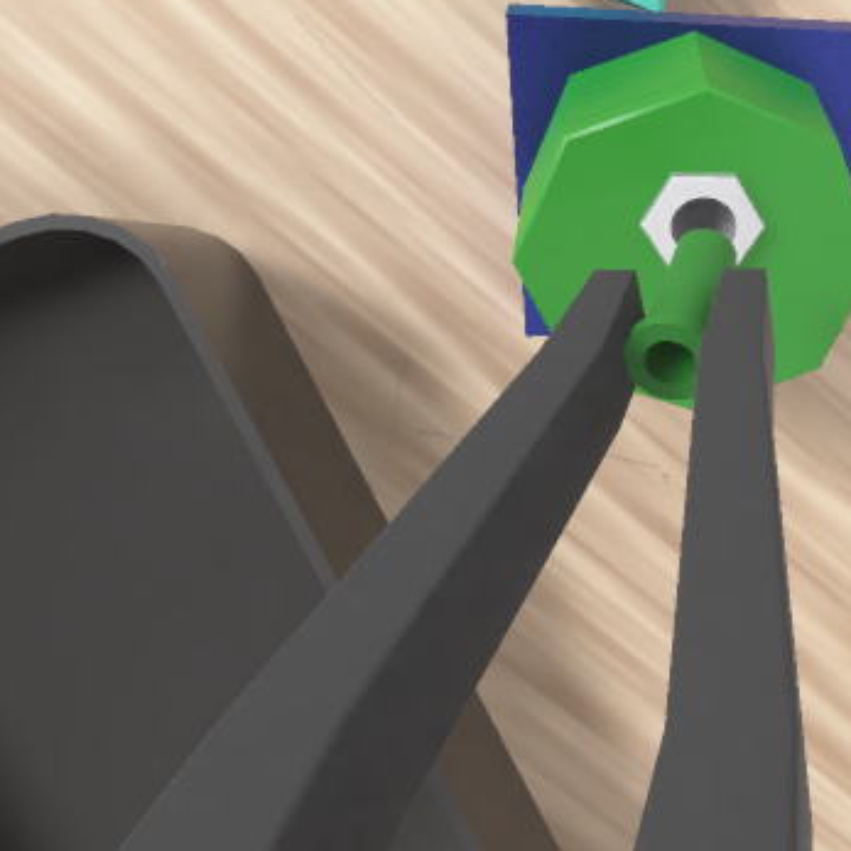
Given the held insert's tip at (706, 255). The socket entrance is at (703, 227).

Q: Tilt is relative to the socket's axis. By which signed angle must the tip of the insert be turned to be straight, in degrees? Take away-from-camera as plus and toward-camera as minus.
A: +4°

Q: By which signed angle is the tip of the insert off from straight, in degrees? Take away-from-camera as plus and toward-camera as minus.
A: -4°

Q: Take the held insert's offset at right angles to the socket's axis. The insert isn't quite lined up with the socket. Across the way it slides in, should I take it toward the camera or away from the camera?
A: away
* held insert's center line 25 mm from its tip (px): (671, 358)
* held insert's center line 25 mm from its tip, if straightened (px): (720, 343)
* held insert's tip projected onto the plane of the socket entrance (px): (697, 198)
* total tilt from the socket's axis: 15°
